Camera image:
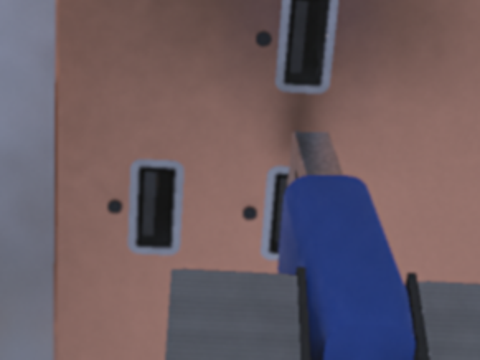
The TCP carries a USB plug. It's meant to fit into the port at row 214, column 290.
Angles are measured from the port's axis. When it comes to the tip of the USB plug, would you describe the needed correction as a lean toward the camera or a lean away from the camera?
Toward

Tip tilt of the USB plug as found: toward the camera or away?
As found, the tip is tilted 2° away from the camera.

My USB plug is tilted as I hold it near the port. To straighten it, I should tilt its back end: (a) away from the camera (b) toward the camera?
a

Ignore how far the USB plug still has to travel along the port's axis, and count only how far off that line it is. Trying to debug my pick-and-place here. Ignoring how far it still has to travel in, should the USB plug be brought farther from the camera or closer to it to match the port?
Farther

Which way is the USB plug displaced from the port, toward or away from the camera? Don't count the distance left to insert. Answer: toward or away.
toward

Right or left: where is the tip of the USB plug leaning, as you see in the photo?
left

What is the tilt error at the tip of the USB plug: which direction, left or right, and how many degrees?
Left, 5°

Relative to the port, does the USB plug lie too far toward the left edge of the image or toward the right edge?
It lies too far toward the right edge.

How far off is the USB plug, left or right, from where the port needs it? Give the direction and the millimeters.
2.5 mm right
